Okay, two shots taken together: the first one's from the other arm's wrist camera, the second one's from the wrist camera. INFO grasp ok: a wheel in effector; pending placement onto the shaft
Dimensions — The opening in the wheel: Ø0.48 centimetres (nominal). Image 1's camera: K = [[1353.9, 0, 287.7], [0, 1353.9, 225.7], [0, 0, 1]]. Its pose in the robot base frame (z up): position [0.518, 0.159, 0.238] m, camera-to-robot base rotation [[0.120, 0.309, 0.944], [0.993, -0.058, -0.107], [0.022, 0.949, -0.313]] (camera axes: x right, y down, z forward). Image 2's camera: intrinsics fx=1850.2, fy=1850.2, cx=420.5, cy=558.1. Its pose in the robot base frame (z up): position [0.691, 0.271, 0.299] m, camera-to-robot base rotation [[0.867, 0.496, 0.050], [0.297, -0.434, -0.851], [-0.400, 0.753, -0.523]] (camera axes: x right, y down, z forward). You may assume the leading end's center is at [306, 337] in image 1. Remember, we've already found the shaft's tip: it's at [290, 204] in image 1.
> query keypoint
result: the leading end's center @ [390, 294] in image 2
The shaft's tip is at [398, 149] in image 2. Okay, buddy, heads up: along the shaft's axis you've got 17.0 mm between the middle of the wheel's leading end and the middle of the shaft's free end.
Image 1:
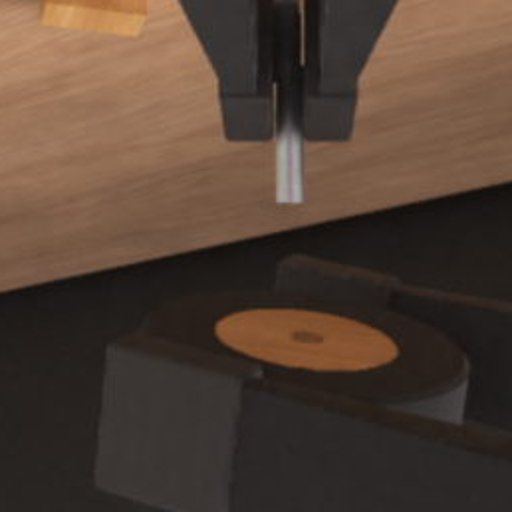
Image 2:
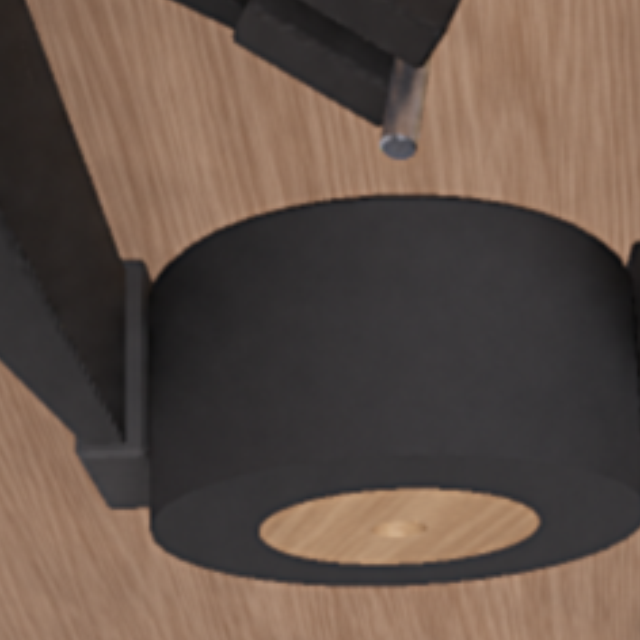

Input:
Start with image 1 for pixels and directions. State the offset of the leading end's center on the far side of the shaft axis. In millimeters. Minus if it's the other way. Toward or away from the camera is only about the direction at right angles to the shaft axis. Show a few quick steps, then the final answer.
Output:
Image 1: leading end at [306, 337], shaft at [290, 204]
Image 2: leading end at [390, 294], shaft at [398, 149]
Let g be the gap along the axis, d the offset away from image 1's camera, and s the offset to the right in image 1
s ≈ 1.7 mm
In image 1 it looks 17.0 mm out along the axis: 1.0 g + 0.02 d = 17.0
In image 2 it looks 1.4 mm across the axis (right is positive): 0.96 d + 0.28 s = 1.4
Solving: g = 17.0 mm, d = 1.0 mm
Answer: 1.0
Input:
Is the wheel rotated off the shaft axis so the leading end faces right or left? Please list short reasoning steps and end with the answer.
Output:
Leading end at [306, 337]
10 mm back along its center line: [296, 410]
If it were straight, that would be at [307, 416]
The difference has a component of 10.8 px left
At about 7.81 px/mm, that's 10.8 / 7.81 = 1.4 mm
Its back end leans asin(1.4 / 10) = 8° that way, so its leading end points right
Answer: Right
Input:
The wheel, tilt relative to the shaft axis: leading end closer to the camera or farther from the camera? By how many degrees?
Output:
13° closer
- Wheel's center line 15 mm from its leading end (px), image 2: [396, 457]
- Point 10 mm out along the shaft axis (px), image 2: [384, 236]
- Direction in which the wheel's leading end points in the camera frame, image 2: [-0.04, -0.97, 0.25]
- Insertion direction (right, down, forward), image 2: [0.12, -0.89, 0.45]
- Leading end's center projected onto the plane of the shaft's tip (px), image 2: [414, 142]
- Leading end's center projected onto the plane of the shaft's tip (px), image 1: [303, 204]
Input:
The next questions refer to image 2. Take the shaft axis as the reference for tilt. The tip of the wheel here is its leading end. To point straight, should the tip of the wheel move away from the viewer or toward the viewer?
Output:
away
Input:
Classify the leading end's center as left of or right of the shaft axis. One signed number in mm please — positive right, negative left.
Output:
1.4
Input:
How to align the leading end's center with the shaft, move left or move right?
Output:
Left
